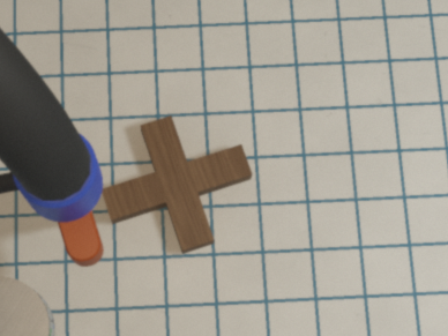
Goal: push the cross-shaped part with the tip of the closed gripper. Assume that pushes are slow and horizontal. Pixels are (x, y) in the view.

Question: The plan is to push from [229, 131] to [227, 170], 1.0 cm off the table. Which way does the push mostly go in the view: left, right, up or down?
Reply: down

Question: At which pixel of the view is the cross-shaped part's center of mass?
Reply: [176, 184]

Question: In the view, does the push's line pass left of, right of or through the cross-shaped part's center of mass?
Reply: Right of it

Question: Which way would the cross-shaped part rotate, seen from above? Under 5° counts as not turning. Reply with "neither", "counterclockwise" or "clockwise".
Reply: clockwise
